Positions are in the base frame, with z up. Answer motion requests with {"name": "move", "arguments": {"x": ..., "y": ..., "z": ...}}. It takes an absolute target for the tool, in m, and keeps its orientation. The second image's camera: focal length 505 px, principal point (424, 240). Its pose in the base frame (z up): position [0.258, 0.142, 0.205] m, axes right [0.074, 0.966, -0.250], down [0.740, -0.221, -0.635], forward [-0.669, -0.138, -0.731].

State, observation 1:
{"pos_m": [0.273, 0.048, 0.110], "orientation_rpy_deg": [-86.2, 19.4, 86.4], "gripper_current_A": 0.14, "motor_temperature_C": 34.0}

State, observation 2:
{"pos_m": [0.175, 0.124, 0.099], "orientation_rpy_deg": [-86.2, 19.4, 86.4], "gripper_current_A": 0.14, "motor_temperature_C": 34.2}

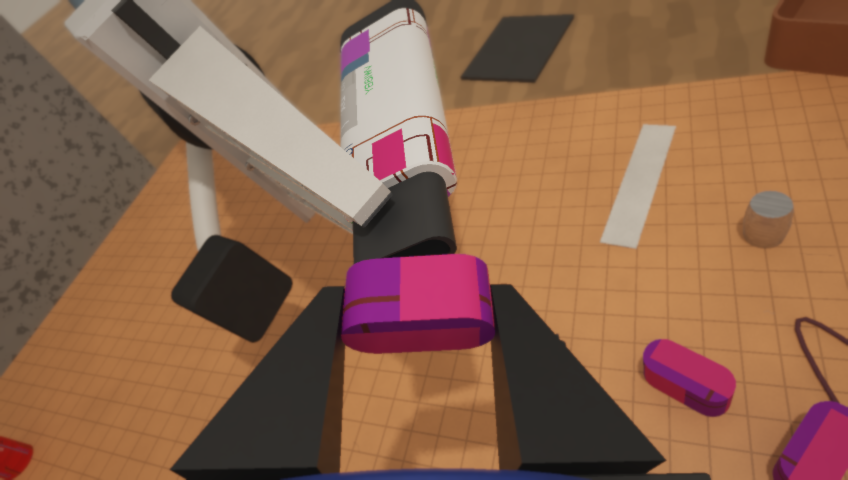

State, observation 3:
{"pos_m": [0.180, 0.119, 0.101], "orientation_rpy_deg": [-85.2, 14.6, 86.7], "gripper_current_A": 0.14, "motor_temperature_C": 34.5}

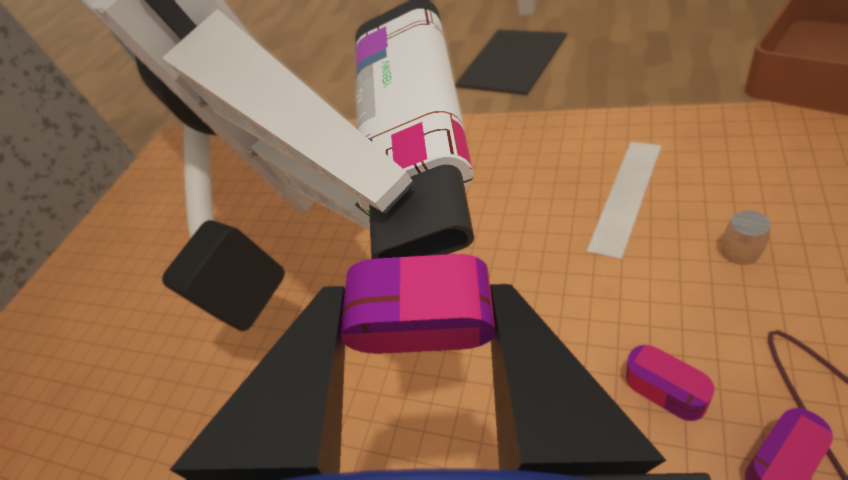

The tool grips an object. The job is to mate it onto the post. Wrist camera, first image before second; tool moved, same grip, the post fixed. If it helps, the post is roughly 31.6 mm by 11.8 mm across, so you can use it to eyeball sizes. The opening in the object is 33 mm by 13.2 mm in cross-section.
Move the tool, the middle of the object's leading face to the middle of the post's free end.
{"name": "move", "arguments": {"x": 0.167, "y": 0.120, "z": 0.095}}
